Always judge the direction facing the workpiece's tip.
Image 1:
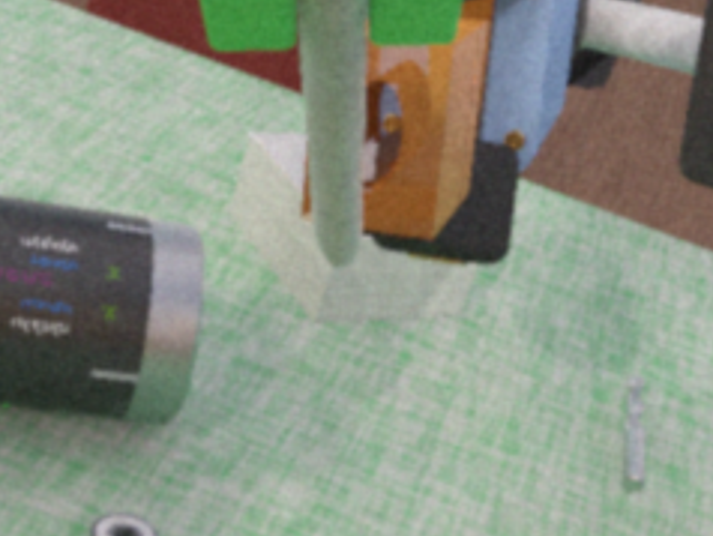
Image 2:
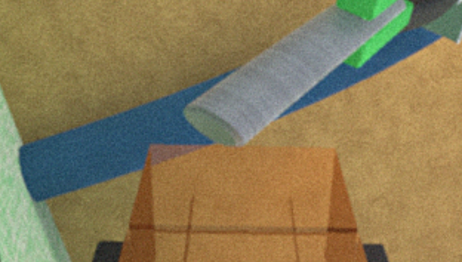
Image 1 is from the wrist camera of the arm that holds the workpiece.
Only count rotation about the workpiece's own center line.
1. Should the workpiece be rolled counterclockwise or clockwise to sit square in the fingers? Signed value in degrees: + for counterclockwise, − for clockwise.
4

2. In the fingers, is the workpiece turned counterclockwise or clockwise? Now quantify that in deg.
Clockwise, 4°
